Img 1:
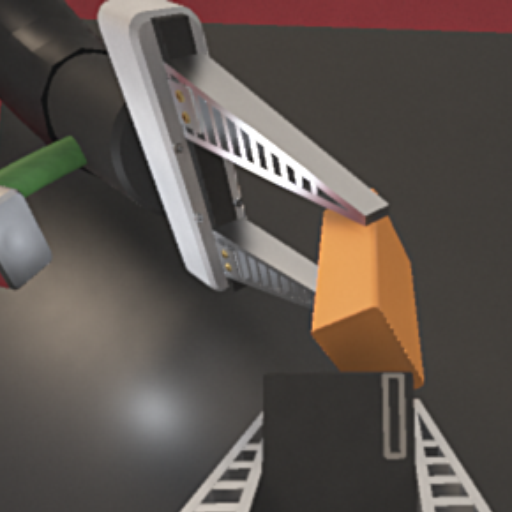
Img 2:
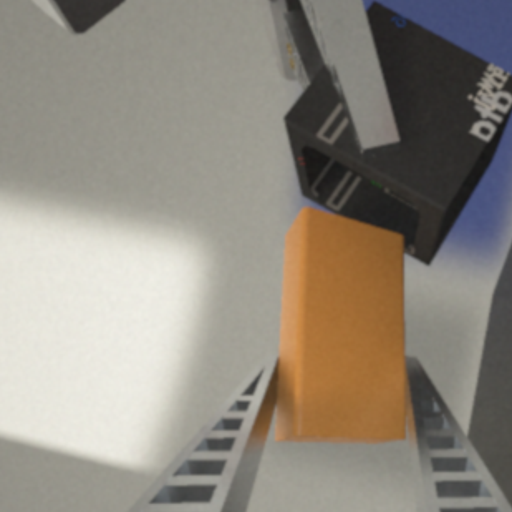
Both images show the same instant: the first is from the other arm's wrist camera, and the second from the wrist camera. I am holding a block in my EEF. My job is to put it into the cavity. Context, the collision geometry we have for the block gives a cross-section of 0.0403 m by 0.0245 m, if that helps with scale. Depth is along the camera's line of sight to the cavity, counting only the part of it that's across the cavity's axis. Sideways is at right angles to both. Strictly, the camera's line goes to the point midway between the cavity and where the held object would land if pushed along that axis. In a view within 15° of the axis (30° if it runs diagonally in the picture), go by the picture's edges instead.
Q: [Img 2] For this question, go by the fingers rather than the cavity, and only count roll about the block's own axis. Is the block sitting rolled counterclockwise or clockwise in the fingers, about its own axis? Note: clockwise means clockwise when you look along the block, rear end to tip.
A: clockwise
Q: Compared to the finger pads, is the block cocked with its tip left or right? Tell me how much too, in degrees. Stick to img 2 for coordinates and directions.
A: 0.0°
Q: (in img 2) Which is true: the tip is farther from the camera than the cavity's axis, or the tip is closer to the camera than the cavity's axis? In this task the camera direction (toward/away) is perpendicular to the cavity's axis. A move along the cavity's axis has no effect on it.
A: farther
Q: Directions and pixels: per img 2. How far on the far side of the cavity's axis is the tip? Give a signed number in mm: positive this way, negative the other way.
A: +8
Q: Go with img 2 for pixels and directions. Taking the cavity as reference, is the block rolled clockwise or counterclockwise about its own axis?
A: clockwise
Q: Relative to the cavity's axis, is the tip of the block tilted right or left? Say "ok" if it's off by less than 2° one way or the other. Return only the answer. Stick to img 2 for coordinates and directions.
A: left
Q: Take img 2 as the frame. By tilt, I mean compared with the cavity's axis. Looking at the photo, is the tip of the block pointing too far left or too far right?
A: It's pointing too far left.
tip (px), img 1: [371, 360]
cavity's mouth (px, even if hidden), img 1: [348, 394]
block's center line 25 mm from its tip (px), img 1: [370, 314]
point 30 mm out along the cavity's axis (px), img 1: [347, 310]
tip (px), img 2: [344, 236]
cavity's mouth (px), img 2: [360, 201]
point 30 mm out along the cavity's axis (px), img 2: [318, 264]
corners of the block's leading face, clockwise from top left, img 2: [304, 204], [405, 235], [376, 261], [283, 237]
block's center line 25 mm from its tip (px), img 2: [343, 297]
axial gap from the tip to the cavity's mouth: 12 mm
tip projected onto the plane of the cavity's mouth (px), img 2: [360, 213]
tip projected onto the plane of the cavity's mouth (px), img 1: [372, 393]
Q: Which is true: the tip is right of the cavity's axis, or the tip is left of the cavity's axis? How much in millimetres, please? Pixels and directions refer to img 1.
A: 8 mm right
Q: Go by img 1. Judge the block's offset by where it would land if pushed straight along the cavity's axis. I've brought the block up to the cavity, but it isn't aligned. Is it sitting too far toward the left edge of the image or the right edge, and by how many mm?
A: The right edge, 8 mm
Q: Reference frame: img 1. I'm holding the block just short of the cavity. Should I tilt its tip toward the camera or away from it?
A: Away from the camera.
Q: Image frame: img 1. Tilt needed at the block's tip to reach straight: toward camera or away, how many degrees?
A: Away, 29.9°
